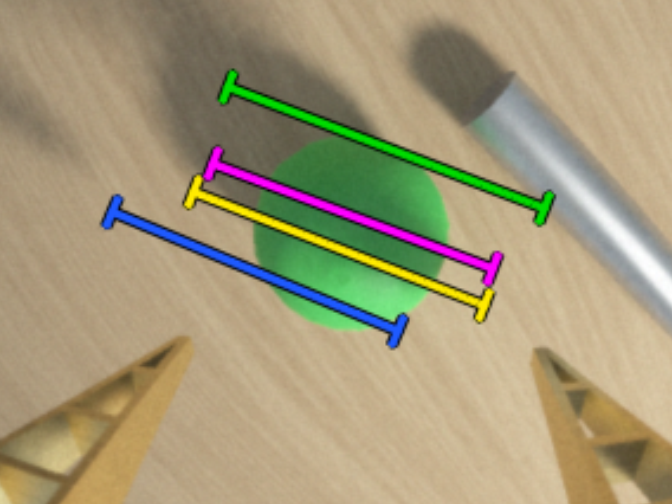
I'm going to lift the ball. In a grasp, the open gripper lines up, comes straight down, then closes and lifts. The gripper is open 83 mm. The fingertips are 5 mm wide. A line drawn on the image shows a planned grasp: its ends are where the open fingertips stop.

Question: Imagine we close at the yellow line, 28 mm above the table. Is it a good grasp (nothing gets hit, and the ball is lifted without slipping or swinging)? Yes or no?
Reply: Yes
